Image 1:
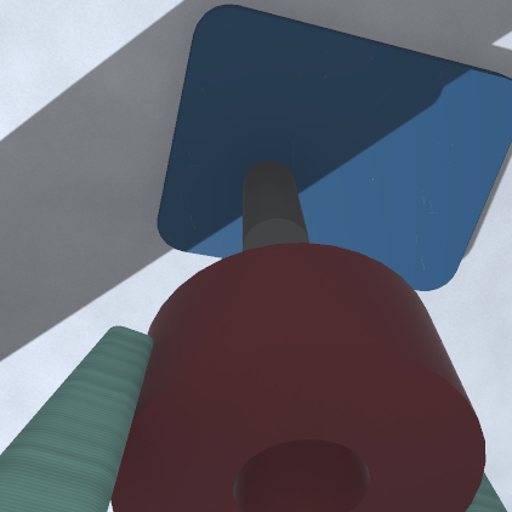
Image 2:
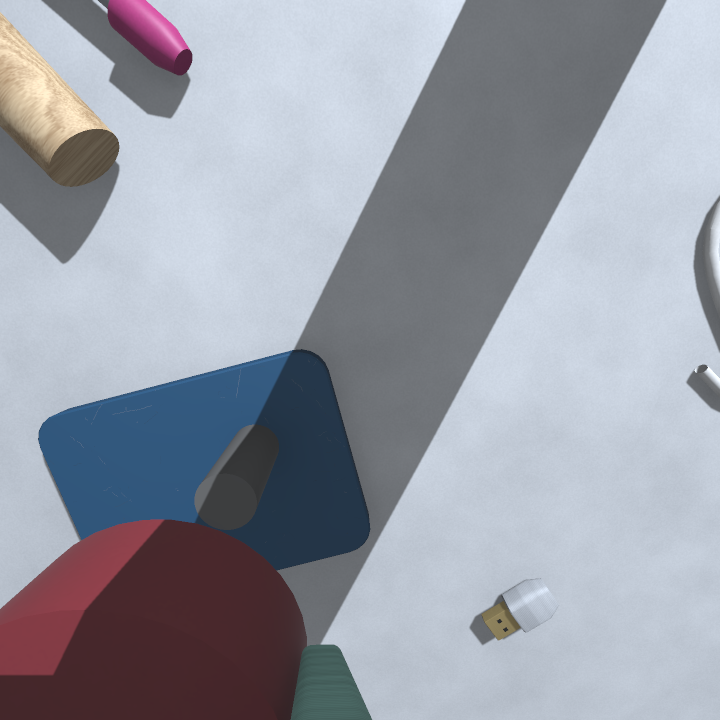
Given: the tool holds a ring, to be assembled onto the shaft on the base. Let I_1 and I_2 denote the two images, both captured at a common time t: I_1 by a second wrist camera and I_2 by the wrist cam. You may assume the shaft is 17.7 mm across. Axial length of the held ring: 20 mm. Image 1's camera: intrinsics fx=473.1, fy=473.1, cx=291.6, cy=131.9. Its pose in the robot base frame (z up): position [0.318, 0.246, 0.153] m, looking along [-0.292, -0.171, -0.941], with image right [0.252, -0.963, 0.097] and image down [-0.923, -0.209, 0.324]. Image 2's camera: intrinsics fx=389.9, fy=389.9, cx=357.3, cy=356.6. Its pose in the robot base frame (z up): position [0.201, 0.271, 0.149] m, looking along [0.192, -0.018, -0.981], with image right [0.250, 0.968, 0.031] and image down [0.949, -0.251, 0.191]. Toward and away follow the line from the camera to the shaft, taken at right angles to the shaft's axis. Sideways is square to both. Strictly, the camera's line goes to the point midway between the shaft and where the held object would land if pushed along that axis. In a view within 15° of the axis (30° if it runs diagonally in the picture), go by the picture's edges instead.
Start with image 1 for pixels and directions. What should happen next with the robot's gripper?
Tilt the ring's tail end 3° to the near side, pivoting on its leading end. Move the ring 3.8 mm to the far side. Then push it straight on.
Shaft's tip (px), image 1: (276, 248)
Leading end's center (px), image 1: (291, 364)
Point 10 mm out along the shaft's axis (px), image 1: (279, 271)
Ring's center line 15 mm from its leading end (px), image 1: (298, 449)
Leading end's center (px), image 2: (167, 648)
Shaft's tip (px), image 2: (225, 502)
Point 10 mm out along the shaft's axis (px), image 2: (214, 523)
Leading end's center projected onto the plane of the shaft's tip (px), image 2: (233, 512)
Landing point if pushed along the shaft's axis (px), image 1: (275, 235)
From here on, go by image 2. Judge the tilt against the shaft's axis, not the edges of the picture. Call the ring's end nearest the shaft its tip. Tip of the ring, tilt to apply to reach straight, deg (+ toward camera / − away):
3°
